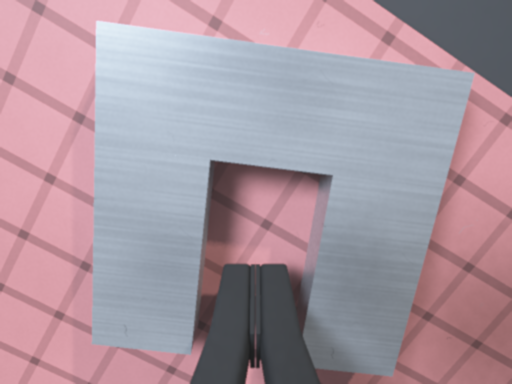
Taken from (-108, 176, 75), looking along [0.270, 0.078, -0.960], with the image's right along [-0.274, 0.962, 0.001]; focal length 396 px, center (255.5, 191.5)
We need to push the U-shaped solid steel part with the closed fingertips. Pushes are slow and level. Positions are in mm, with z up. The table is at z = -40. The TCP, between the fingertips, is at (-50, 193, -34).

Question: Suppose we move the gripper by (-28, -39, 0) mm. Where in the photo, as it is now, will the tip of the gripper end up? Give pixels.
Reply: (148, 160)

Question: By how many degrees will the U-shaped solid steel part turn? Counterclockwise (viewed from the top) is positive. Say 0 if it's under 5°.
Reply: -32
